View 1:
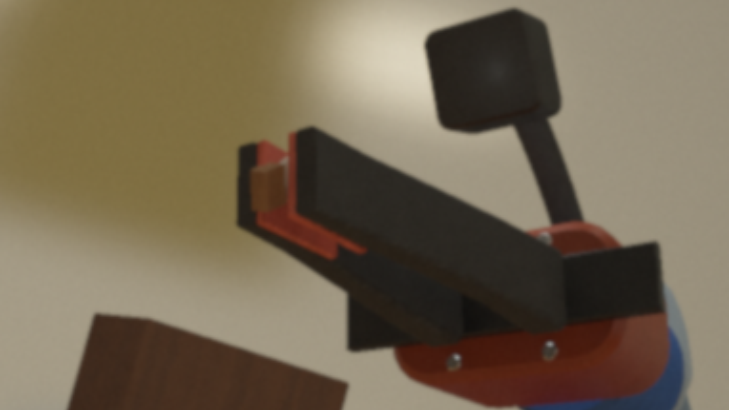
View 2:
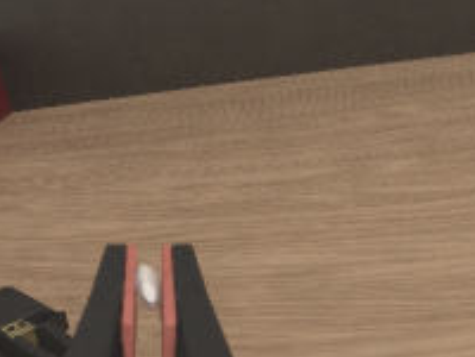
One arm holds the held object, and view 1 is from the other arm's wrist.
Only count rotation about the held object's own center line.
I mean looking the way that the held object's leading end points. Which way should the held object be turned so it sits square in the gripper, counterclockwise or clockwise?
Clockwise
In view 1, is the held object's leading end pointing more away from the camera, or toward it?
Toward
